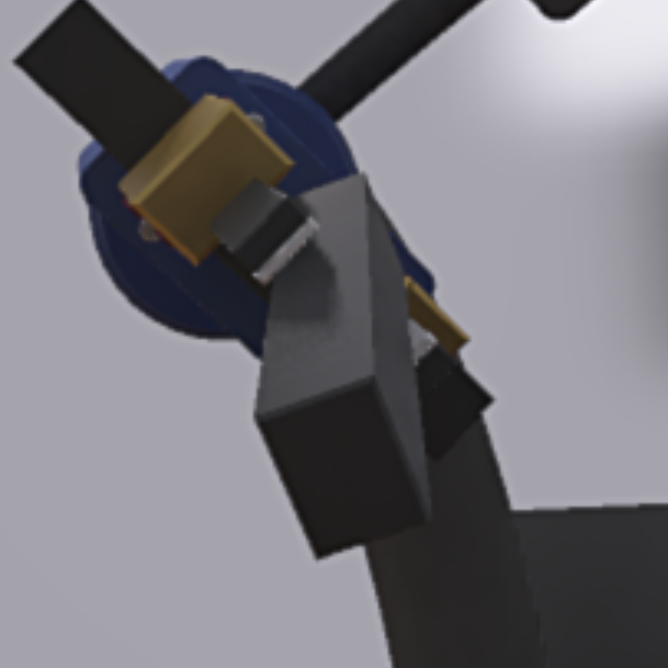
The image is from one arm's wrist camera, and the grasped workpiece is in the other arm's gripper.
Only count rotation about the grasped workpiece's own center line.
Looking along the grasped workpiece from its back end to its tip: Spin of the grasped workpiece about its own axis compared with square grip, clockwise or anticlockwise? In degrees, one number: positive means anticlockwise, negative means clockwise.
23
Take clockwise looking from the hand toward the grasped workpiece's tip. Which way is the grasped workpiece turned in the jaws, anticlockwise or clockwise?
Anticlockwise
